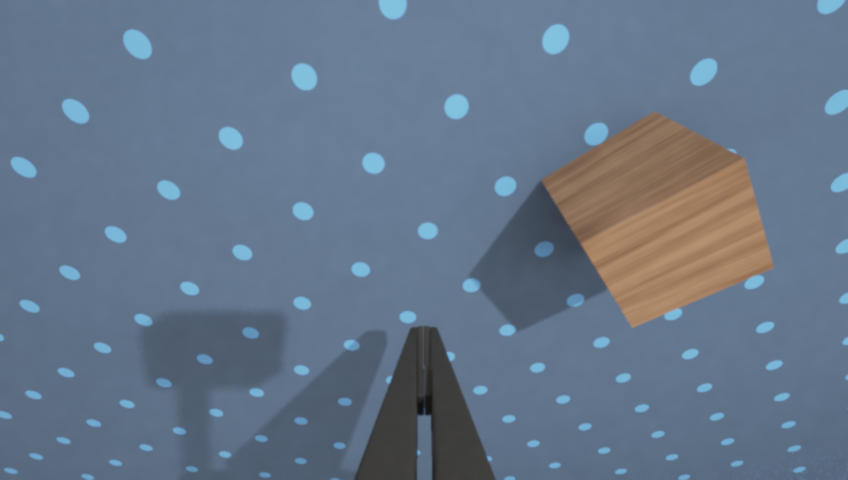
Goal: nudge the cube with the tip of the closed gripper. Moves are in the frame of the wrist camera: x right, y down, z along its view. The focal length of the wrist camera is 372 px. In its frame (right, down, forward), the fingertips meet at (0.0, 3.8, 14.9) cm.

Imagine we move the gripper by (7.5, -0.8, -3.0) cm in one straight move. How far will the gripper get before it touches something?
All the way

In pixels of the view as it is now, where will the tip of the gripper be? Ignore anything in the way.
(660, 335)

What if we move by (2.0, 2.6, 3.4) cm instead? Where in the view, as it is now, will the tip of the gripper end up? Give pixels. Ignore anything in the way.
(464, 369)

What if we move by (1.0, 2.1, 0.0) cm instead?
(447, 386)
